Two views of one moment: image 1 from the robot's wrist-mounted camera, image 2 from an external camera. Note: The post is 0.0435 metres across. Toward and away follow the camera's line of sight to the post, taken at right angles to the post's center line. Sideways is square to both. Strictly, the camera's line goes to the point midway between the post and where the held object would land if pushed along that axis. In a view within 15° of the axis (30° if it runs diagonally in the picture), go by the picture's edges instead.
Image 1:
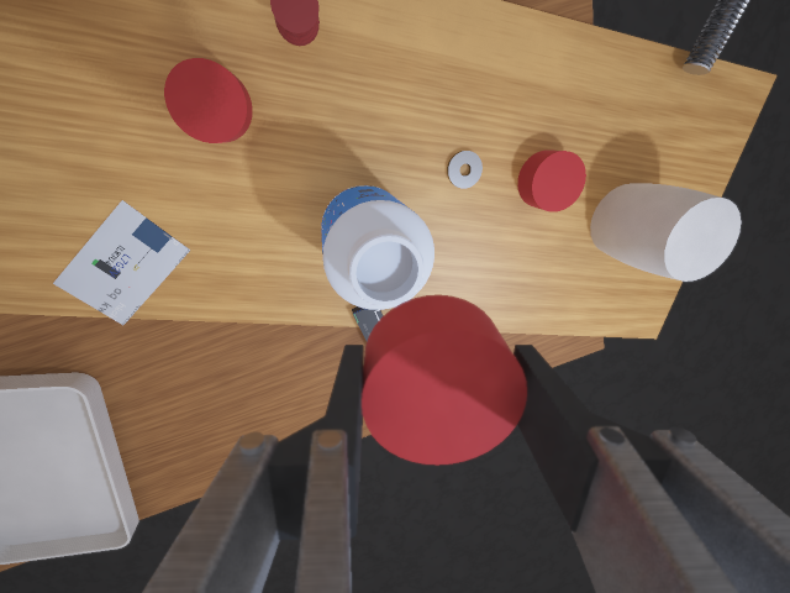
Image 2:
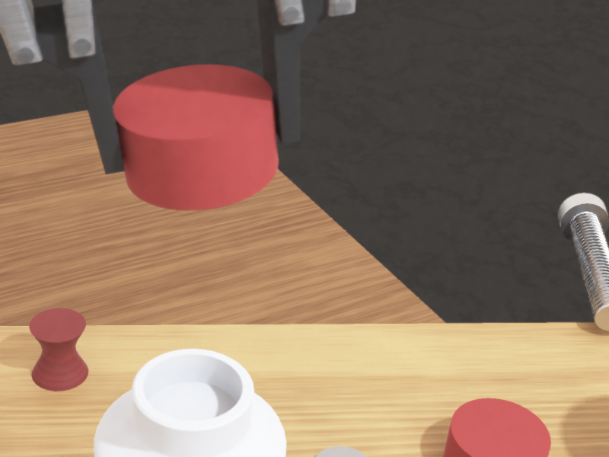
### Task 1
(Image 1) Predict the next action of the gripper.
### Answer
Swing the grasped workpiece's back end 8° right and 4° away from the camera, pivoting on its leading end. Then slide it straight on.
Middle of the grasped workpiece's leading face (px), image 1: [433, 357]
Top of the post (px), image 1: [387, 272]
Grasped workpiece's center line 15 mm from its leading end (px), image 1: [439, 384]
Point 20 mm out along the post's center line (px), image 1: [394, 285]
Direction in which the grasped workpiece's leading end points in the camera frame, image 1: [-0.04, -0.39, 0.92]
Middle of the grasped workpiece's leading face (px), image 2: [202, 168]
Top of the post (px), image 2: [193, 386]
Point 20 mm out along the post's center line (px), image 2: [195, 342]
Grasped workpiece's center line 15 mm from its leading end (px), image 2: [196, 126]
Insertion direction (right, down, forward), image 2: [-0.09, 0.84, 0.54]
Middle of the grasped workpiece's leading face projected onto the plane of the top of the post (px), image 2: [193, 386]
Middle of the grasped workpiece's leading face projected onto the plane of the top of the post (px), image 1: [387, 272]
